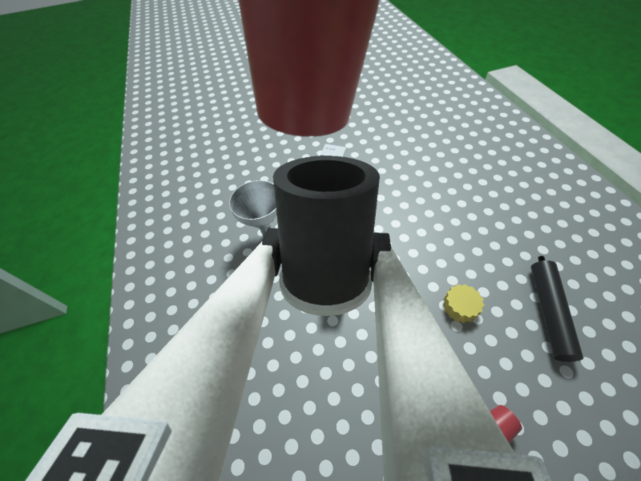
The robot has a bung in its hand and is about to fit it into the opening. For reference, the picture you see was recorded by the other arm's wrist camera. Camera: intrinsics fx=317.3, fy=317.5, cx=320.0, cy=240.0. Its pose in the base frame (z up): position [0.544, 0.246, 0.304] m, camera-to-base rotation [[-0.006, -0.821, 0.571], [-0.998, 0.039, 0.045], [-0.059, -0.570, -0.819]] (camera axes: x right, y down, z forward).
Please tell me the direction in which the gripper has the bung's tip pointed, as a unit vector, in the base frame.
[-0.13, 0.14, -0.98]
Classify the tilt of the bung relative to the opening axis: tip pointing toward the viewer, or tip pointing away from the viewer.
Away
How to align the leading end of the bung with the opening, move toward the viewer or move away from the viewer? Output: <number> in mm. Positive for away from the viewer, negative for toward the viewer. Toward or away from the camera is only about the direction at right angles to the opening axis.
19.2
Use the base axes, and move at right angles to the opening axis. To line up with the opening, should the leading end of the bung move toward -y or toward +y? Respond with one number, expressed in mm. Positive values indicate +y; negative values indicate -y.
-5.1
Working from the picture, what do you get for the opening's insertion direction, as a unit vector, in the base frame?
[-0.35, 0.05, -0.94]
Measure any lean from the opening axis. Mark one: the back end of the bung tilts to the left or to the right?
right
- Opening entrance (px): (326, 174)
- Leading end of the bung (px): (303, 112)
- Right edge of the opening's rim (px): (365, 173)
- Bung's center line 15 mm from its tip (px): (307, 35)
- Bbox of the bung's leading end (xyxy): [257, 92, 349, 136]
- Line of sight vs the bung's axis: 64 degrees
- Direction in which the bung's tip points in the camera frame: [-0.08, 0.67, 0.74]
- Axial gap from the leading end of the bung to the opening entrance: 22.9 mm
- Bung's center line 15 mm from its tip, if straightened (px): (300, 31)
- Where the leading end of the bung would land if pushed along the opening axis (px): (306, 203)
